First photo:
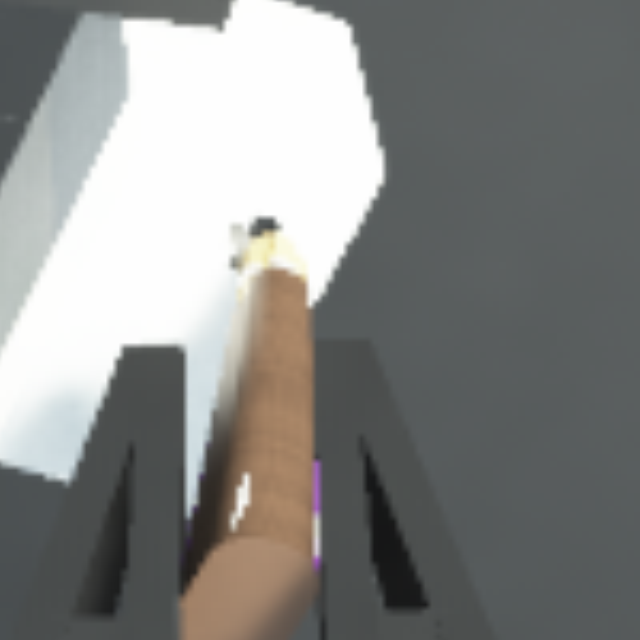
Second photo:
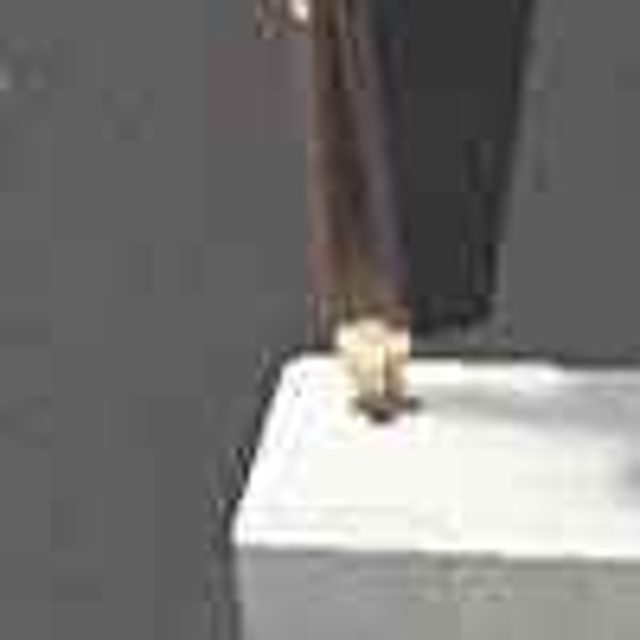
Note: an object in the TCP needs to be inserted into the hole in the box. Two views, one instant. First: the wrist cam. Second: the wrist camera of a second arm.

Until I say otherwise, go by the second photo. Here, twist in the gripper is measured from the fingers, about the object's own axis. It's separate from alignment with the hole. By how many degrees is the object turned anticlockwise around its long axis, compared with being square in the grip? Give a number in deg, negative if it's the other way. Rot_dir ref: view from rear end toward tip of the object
-24.3
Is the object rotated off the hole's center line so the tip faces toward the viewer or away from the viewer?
Away
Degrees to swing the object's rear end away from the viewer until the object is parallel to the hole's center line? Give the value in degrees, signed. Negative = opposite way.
8.3
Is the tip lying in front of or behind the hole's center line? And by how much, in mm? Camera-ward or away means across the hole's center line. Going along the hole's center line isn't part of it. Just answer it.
1.0 mm behind
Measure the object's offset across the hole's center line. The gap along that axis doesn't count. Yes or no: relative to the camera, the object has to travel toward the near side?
Yes
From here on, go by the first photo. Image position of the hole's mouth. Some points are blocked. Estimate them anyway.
(256, 245)
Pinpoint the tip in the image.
(276, 242)
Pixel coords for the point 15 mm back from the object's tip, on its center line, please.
(261, 411)
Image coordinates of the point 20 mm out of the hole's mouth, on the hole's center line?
(294, 466)
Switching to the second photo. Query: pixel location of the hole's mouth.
(384, 406)
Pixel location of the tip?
(373, 392)
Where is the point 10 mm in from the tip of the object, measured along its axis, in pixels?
(377, 249)
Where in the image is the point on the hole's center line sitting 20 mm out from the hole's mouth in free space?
(362, 75)
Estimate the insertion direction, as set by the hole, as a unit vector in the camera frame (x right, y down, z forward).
[0.03, 0.84, 0.54]
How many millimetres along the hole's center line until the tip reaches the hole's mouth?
0.2 mm
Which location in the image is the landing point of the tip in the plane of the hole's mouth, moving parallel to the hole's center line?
(373, 396)
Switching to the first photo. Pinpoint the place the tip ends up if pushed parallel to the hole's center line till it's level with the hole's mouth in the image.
(275, 239)
